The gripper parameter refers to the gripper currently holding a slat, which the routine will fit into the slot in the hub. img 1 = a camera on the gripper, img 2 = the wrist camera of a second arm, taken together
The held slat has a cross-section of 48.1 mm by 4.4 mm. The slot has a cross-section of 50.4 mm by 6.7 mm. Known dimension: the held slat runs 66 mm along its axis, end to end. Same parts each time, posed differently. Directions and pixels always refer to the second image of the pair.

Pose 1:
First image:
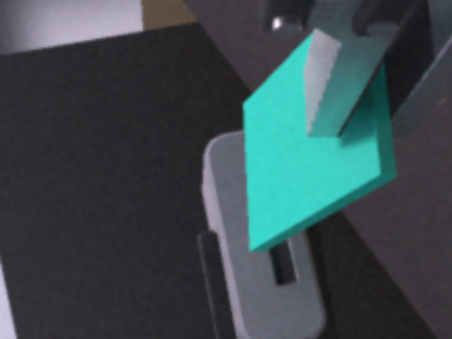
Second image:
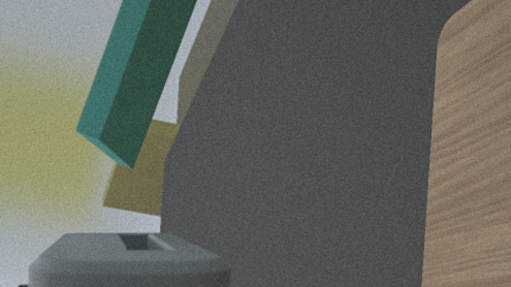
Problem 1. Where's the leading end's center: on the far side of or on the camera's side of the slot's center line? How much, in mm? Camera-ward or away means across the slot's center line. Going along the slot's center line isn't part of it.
6.7 mm to the far side
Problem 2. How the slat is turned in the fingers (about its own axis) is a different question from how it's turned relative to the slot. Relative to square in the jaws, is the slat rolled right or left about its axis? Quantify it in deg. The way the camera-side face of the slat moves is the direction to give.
0.5° right
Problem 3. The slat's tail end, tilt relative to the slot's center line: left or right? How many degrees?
20.8° right
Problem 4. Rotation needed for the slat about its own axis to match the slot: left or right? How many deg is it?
10.4° right
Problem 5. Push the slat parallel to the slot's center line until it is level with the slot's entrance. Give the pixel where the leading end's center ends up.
(109,237)

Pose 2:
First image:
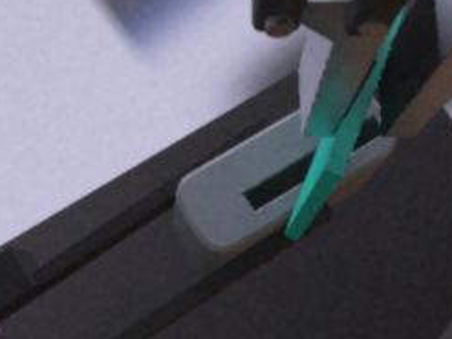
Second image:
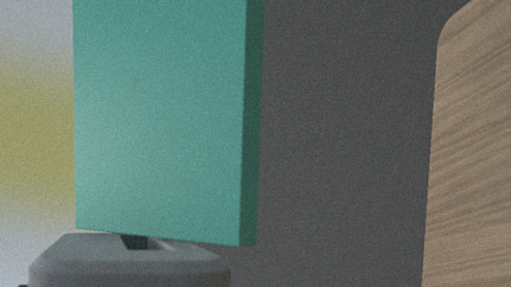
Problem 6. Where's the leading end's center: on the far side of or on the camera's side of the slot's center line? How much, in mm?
0.9 mm to the camera's side
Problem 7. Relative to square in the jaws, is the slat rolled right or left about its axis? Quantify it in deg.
22.6° left
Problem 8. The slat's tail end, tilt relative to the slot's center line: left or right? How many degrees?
0.2° left
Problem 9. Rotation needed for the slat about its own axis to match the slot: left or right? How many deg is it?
35.9° left
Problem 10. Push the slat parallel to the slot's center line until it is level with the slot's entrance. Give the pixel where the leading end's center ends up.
(152,240)

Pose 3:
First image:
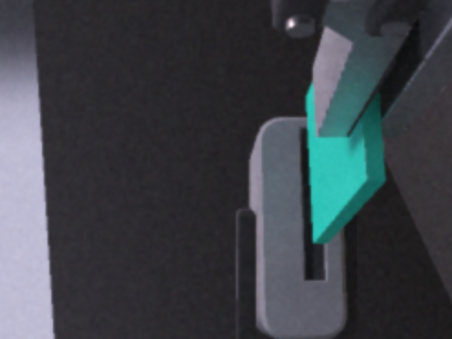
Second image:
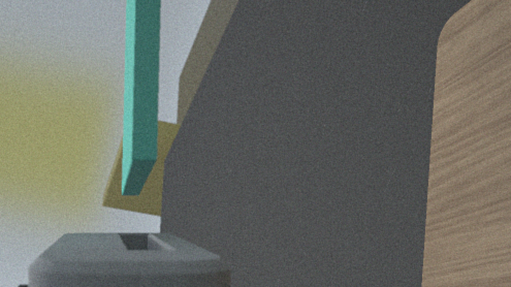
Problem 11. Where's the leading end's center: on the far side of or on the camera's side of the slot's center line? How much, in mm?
9.1 mm to the far side
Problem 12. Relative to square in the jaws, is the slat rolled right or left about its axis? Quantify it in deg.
0.0°
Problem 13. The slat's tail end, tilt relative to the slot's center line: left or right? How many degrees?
0.9° right
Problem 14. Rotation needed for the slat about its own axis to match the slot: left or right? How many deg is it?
0.0°
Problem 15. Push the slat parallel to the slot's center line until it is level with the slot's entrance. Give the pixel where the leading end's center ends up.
(135,237)

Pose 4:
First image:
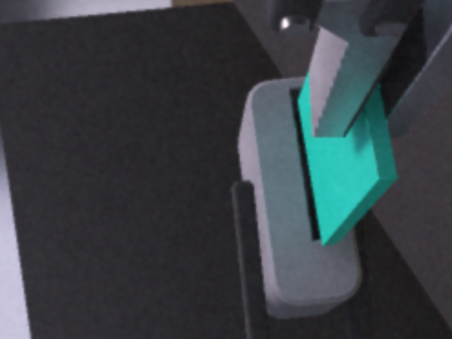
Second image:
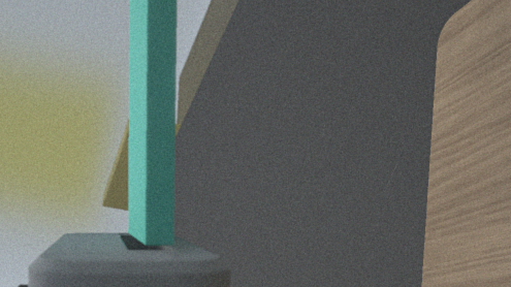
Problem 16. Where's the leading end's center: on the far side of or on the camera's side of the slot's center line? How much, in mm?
3.3 mm to the camera's side
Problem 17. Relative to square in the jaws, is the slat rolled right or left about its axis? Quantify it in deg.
6.4° right
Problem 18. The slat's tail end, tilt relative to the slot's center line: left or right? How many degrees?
0.0°
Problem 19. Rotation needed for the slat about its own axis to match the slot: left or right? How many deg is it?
0.5° left
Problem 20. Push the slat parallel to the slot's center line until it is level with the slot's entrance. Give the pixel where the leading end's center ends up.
(146,240)

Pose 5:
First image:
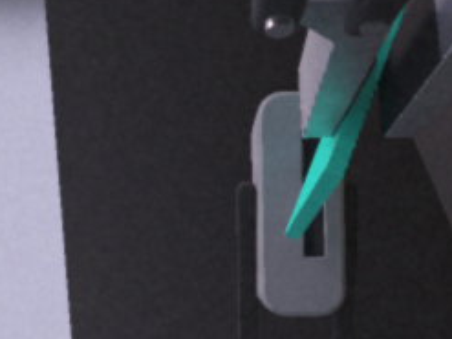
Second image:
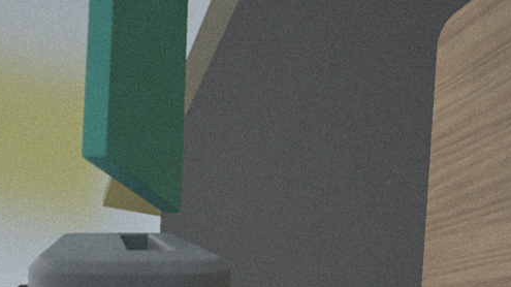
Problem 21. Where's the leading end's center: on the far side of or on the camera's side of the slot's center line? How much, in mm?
2.5 mm to the far side
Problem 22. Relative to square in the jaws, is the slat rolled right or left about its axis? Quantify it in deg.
22.4° left
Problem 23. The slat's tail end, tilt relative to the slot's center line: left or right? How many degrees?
1.9° right
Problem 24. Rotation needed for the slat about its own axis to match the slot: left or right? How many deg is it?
22.4° right
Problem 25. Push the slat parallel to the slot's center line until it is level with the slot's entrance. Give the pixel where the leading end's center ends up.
(139,238)

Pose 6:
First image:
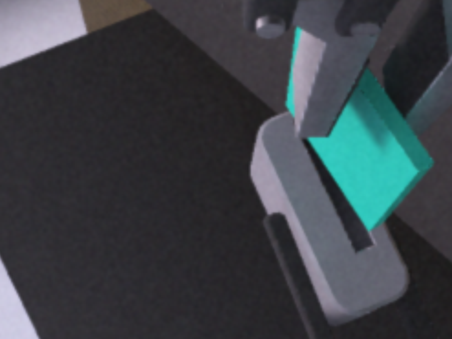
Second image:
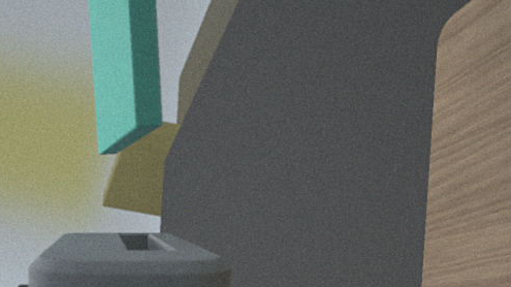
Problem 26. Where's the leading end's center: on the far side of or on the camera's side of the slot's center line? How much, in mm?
1.2 mm to the far side
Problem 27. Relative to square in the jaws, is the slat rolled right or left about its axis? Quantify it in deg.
29.4° right
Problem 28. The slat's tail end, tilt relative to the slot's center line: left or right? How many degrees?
3.9° left
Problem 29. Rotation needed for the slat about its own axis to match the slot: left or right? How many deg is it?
7.3° left
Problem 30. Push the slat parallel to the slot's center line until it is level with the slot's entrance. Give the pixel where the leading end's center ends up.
(123,239)
